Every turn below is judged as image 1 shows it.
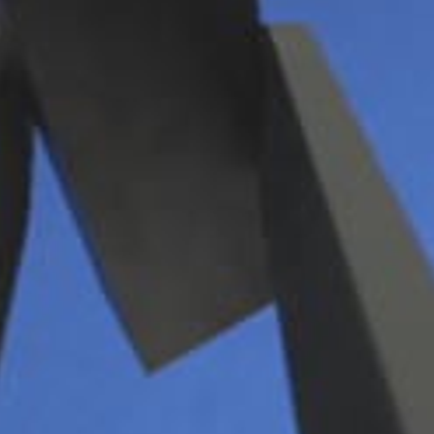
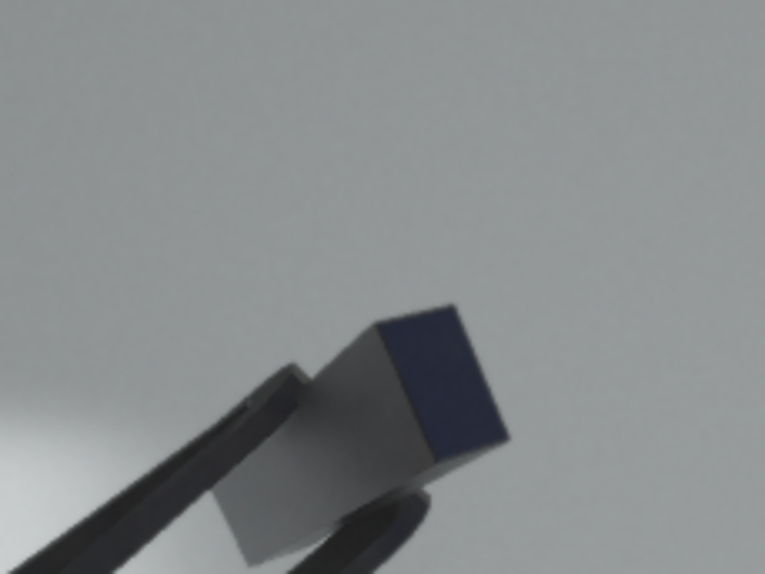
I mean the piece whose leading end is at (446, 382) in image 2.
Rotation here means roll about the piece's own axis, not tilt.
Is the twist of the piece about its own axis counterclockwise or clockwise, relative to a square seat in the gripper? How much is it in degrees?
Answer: 28° counterclockwise
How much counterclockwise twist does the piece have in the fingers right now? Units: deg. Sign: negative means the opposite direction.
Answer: 28
